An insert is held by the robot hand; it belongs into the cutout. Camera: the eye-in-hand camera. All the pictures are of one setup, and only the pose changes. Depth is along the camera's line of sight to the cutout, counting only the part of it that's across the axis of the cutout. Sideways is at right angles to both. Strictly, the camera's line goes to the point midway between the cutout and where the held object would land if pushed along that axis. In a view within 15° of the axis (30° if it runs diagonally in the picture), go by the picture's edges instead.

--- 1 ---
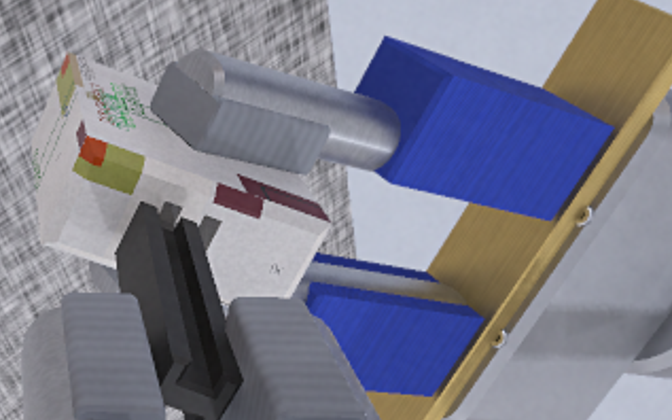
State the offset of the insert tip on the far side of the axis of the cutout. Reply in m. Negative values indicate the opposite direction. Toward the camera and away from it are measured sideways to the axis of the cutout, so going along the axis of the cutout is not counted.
-0.0031

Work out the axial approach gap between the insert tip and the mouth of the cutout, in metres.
0.0024

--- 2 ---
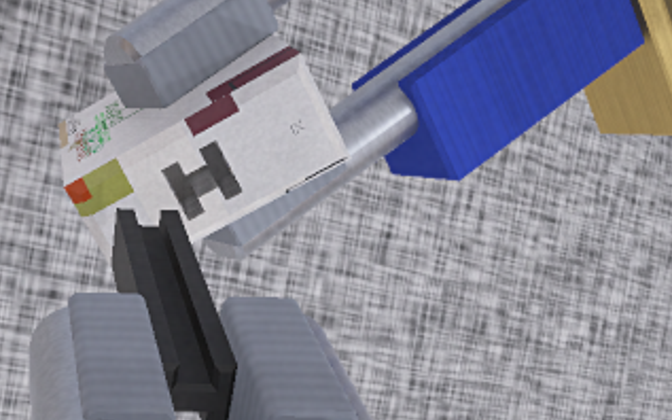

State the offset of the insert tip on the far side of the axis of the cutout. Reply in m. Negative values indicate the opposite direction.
+0.0016

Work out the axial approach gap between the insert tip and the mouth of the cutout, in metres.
0.0104

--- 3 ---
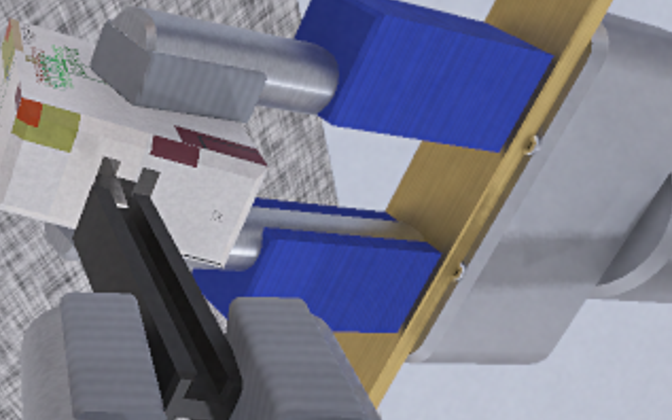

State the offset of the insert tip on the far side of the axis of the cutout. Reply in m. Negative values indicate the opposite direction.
-0.0021

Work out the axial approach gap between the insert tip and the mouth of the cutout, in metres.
0.0120

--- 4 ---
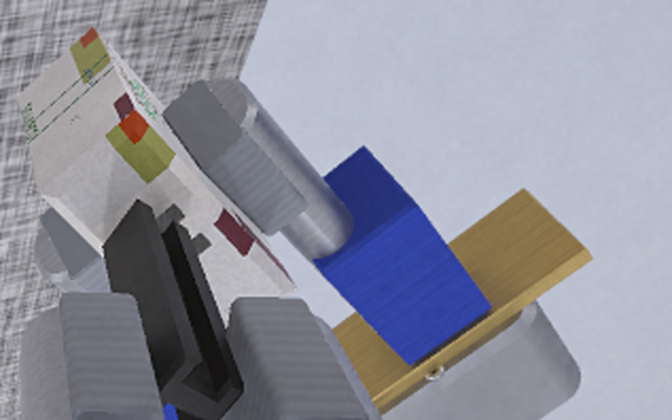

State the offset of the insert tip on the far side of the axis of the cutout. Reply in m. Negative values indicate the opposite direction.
-0.0036

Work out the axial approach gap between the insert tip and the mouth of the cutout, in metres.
0.0004

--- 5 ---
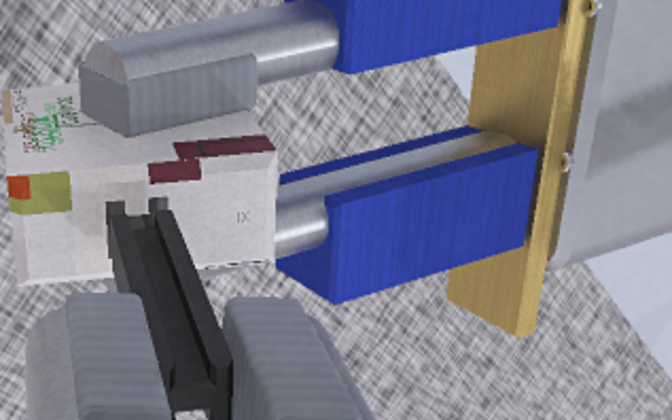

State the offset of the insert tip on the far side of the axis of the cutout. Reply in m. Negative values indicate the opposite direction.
0.0000

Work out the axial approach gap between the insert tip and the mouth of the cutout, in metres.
0.0045

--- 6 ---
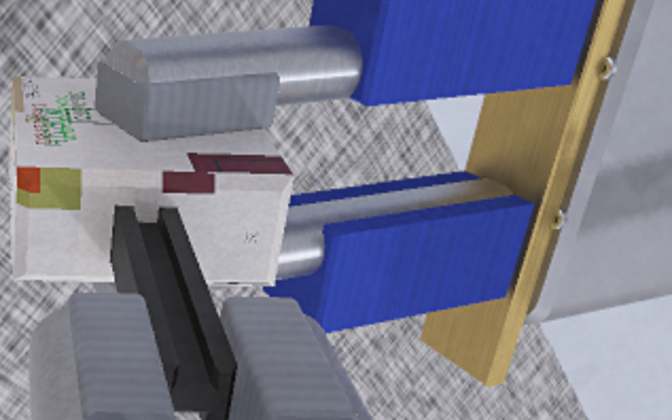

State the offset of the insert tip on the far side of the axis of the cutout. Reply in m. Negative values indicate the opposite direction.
0.0000

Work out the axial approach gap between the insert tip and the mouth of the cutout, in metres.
0.0001

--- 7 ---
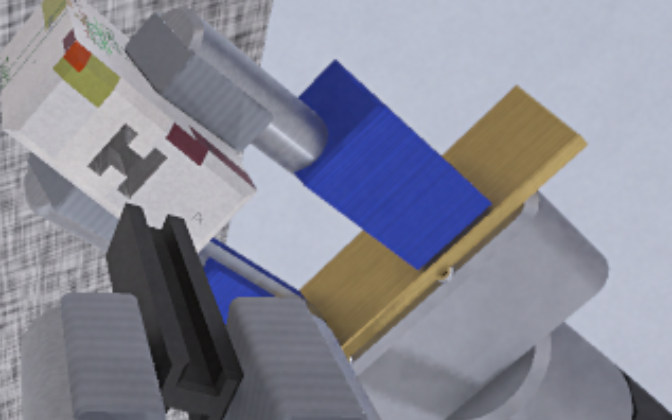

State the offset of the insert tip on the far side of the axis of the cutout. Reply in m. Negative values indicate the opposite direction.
+0.0042

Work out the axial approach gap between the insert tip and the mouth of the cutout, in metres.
0.0231

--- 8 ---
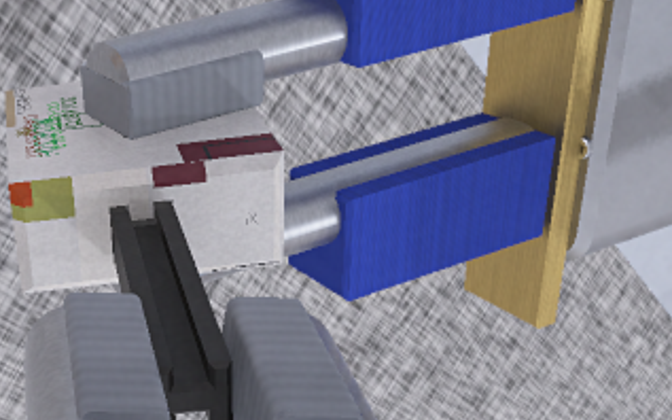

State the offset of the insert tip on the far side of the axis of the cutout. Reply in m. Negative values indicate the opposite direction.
0.0000

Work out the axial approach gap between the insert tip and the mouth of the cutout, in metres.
0.0013
